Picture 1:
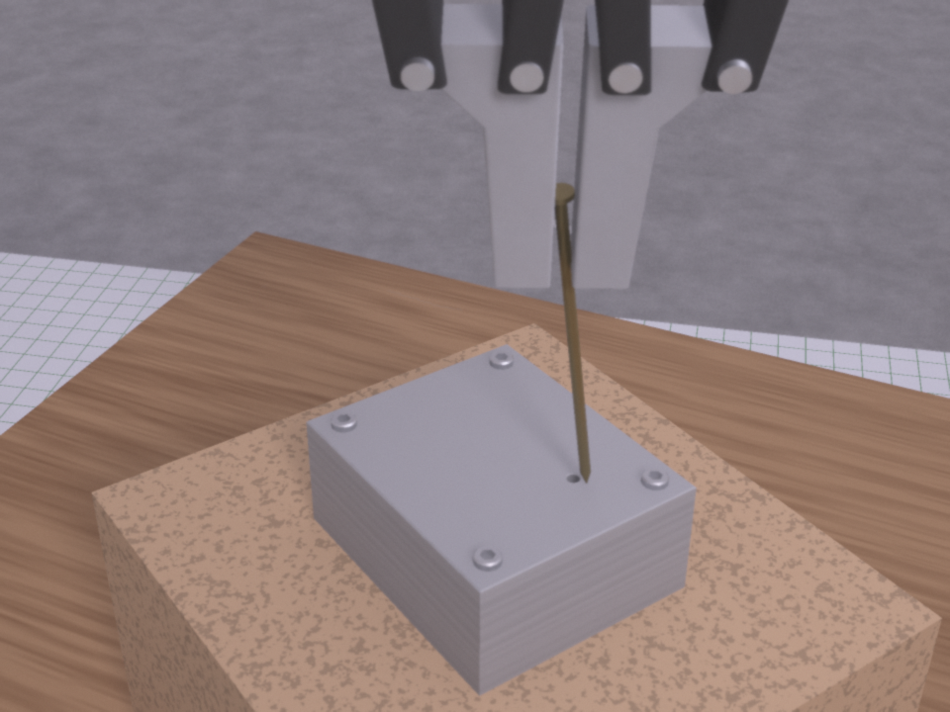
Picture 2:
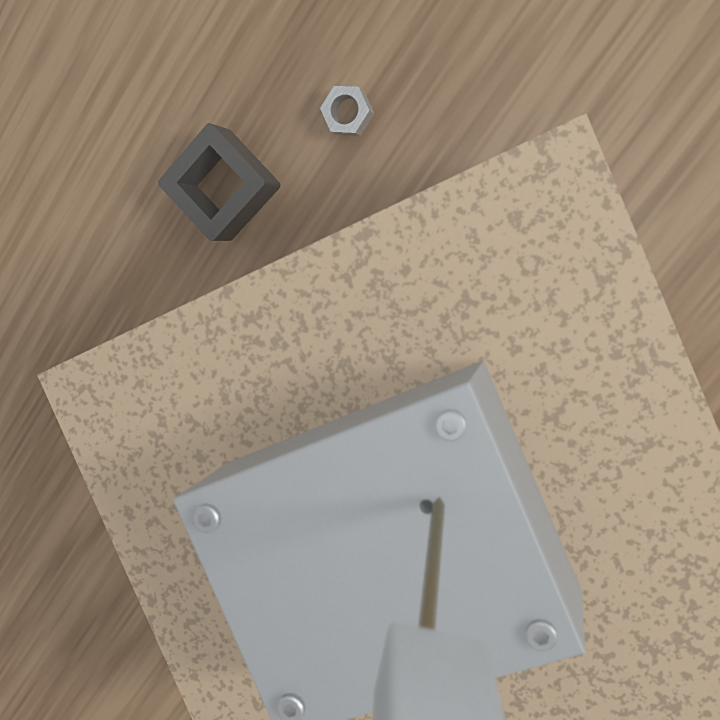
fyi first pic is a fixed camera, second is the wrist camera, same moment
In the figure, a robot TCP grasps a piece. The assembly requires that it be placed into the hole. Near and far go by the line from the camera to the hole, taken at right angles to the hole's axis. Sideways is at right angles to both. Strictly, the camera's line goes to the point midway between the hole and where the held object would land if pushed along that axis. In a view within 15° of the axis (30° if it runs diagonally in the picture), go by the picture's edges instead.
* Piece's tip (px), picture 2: [439, 497]
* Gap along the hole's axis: 0 mm
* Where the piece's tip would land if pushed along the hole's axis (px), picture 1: [586, 483]
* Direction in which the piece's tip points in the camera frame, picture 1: [0.12, 0.75, 0.66]
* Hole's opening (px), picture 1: [573, 477]
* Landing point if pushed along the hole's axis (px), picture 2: [439, 497]
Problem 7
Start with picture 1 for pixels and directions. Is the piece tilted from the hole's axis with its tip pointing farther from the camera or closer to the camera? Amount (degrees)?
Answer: 8.3° farther
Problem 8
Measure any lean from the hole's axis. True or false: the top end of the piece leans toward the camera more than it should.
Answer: True
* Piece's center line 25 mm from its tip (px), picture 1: [577, 385]
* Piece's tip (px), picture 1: [586, 483]
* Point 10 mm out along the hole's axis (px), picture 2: [415, 527]
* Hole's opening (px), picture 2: [426, 507]
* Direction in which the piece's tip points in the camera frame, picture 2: [0.14, -0.29, 0.95]
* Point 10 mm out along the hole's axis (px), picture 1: [575, 435]
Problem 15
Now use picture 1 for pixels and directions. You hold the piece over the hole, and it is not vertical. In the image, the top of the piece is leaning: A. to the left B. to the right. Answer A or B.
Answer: A
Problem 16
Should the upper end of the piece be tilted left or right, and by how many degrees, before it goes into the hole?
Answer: Right, 6.1 degrees
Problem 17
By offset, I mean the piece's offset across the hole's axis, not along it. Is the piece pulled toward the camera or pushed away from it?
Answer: pulled
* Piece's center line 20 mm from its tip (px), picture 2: [433, 559]
